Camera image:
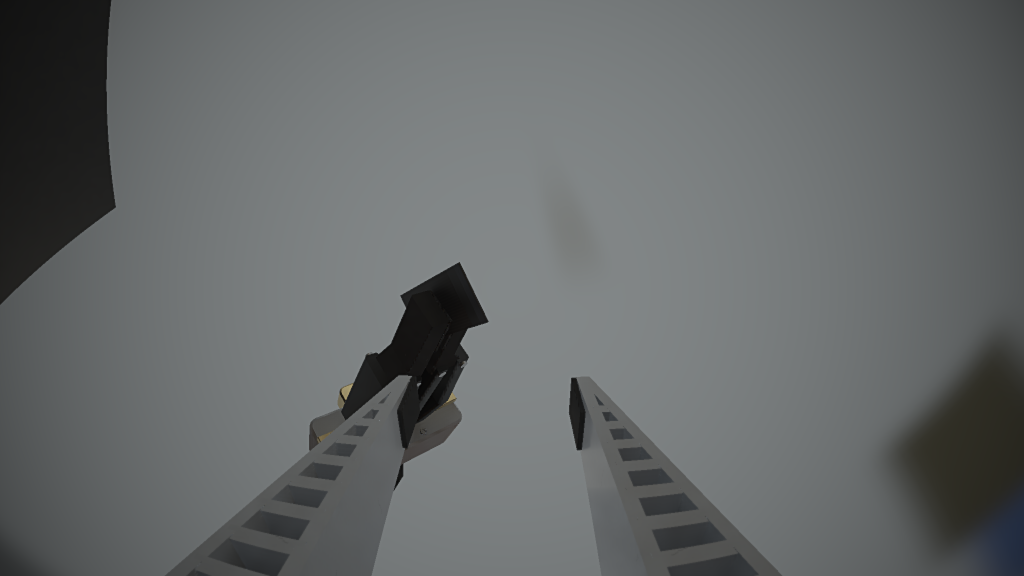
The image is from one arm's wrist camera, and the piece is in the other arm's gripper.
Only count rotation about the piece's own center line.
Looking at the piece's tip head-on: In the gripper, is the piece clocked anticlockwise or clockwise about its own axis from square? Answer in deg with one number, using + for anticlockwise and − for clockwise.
8
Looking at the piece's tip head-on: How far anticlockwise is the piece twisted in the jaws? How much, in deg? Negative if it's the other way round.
8
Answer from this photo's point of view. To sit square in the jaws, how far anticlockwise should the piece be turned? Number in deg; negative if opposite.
-8
